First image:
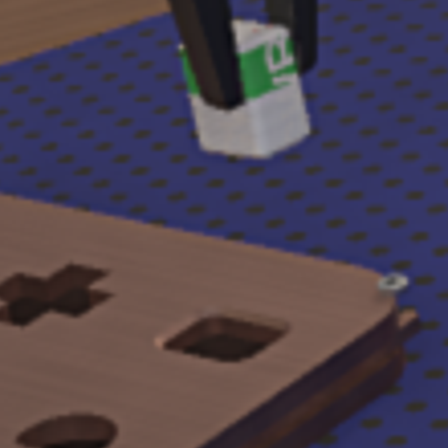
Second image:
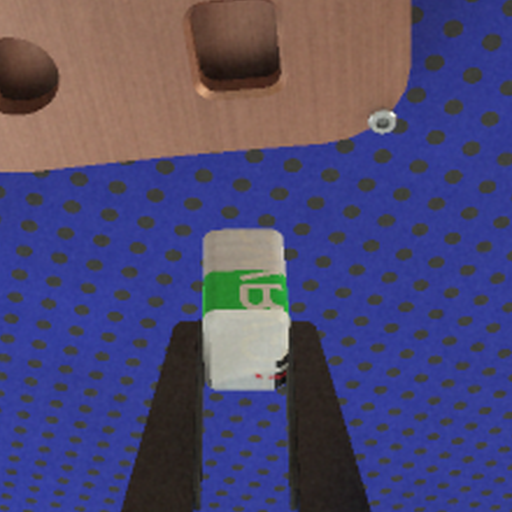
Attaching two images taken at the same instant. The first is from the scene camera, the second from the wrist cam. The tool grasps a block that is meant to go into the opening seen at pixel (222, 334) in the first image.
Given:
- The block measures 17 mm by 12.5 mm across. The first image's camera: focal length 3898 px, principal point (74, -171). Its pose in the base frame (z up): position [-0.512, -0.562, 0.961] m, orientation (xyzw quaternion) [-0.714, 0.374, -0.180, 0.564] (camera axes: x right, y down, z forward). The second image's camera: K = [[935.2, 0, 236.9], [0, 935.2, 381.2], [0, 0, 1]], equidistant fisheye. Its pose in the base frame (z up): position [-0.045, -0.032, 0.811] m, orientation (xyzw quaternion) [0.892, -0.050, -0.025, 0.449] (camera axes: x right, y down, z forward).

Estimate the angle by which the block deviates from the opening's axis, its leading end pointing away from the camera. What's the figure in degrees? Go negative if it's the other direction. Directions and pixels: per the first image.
-5
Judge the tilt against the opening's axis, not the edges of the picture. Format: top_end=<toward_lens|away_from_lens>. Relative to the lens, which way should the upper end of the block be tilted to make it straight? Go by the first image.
top_end=toward_lens
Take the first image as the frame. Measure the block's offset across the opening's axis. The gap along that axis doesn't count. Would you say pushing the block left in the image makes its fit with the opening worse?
No
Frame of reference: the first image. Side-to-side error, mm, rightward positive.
11.3 mm
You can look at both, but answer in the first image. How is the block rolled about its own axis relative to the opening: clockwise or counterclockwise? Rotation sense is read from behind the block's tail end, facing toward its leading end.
clockwise
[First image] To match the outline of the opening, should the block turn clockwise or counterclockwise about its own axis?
counterclockwise
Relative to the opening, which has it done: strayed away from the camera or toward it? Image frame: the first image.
toward
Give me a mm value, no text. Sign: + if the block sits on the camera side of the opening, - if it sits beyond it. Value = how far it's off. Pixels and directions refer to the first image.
11.6
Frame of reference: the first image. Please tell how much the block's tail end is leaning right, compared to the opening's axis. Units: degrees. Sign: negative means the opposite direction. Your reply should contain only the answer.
-3
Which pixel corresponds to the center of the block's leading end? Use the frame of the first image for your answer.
(256, 144)
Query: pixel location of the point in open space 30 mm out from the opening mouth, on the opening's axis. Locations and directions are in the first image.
(196, 179)
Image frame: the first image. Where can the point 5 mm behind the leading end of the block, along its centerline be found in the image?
(250, 117)
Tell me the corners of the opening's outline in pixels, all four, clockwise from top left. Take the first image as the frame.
(153, 342), (207, 306), (292, 325), (238, 362)
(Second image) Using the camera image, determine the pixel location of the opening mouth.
(236, 50)
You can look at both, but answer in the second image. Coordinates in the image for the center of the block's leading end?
(242, 266)
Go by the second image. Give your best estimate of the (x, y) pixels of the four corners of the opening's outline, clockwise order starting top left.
(186, 8), (273, 0), (283, 90), (201, 97)
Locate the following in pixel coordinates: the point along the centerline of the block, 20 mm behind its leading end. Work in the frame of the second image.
(246, 354)
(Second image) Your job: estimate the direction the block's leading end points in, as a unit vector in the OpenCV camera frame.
[-0.02, -0.74, 0.68]
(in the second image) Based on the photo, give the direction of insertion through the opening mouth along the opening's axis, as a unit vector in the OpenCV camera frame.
[0.00, -0.80, 0.60]
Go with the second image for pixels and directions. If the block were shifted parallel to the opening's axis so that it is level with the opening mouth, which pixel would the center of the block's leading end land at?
(242, 119)
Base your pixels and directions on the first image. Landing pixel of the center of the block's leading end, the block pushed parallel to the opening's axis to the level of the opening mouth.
(290, 351)
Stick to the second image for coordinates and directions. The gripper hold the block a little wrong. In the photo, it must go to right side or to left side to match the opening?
Left side
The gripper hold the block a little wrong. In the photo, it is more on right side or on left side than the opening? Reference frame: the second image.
Right side
